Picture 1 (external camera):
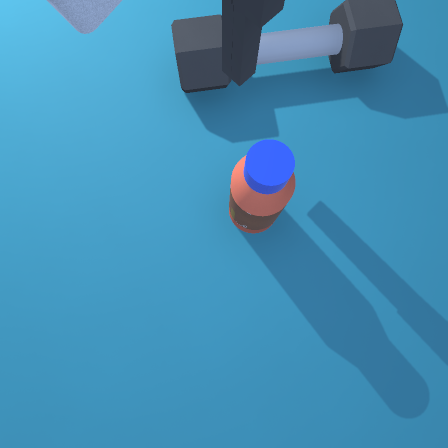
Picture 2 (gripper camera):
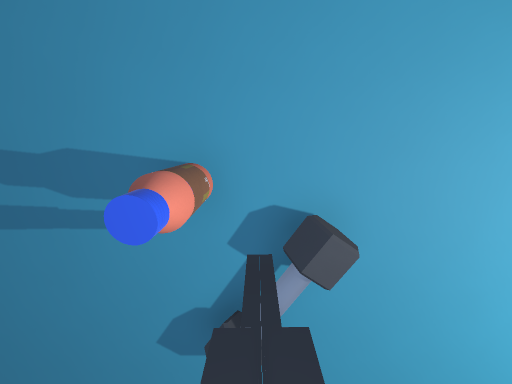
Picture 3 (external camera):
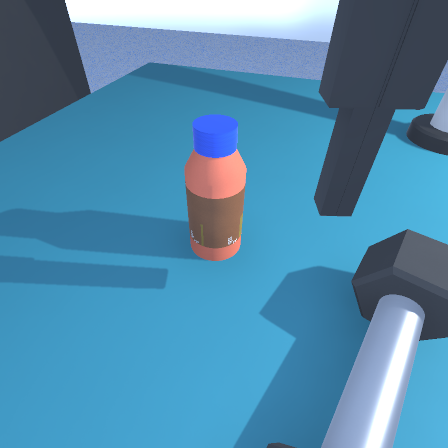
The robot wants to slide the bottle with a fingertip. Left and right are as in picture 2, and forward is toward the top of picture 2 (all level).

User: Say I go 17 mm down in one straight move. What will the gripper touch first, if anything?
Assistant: Nothing
